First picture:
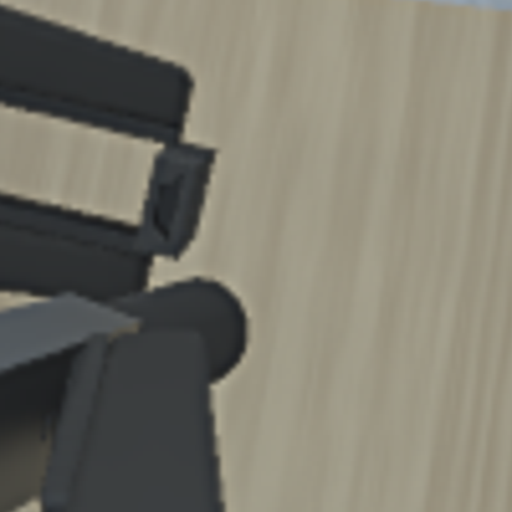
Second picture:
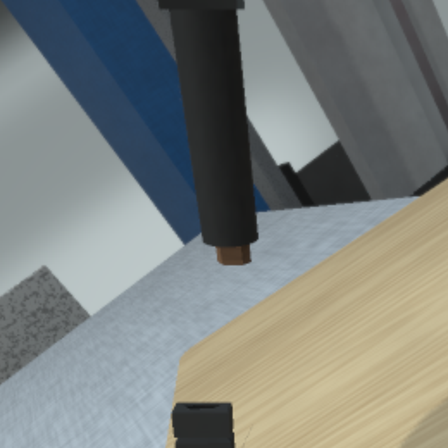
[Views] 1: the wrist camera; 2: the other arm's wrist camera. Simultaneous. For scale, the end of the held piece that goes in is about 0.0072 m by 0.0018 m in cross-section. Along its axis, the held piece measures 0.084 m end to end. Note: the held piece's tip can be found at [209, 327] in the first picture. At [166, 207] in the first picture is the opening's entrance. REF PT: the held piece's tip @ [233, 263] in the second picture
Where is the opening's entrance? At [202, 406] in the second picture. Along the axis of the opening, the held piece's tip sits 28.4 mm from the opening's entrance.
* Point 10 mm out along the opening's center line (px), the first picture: [155, 217]
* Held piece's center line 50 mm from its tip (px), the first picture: [56, 390]
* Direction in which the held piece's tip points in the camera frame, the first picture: [0.13, -0.09, 0.99]
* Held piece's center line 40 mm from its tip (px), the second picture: [206, 40]
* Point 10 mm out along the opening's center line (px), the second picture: [197, 361]
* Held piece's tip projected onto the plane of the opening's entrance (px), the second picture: [241, 389]
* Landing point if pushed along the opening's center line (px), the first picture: [231, 286]
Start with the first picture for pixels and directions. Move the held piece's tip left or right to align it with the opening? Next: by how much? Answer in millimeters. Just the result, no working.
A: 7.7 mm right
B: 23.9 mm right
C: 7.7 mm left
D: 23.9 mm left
C
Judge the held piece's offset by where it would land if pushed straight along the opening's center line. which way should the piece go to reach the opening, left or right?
left
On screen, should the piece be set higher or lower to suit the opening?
higher
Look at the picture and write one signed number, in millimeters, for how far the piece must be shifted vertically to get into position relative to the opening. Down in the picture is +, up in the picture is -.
-9.6 mm
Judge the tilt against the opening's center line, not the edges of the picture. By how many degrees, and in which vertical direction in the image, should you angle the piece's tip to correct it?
4.2° up
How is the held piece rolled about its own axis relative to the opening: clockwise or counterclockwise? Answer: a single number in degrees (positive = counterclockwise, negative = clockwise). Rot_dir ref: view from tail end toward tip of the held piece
-6.4
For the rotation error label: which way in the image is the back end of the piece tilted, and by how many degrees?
Left, 8.3°
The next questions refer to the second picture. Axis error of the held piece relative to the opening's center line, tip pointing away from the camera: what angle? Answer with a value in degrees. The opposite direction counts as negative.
8.7
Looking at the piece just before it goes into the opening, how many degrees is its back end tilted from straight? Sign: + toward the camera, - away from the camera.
+8.7°
